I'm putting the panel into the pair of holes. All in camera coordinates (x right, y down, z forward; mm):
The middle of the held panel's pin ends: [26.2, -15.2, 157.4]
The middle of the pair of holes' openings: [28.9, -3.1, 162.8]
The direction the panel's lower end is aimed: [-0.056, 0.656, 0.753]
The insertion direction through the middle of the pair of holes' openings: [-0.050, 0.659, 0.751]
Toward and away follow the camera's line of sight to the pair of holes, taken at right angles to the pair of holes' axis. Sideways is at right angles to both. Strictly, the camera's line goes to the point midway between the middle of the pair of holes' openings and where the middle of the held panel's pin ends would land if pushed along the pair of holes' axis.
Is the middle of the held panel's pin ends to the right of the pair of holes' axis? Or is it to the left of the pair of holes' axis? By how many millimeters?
Left, 5 mm

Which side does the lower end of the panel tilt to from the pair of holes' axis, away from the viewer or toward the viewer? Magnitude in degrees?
0°

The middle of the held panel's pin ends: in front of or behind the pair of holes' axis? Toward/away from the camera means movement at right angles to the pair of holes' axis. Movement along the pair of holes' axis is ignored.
Behind
